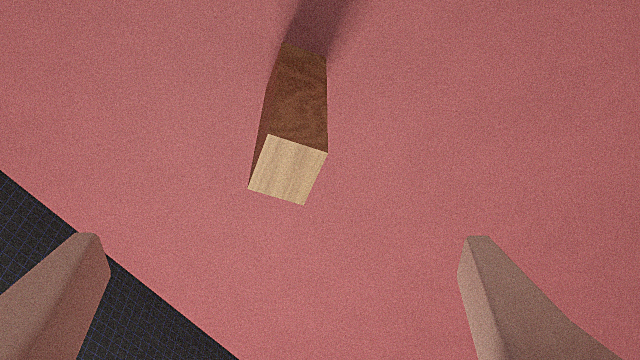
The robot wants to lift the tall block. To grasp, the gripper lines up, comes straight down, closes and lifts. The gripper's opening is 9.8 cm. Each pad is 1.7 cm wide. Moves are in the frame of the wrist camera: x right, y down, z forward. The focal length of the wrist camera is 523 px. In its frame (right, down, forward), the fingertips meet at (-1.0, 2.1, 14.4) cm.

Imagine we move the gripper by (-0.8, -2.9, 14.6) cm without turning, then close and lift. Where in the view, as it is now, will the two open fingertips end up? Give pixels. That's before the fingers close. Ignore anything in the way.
(198, 165) and (375, 166)

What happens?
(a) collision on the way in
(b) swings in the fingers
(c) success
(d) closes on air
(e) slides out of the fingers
c
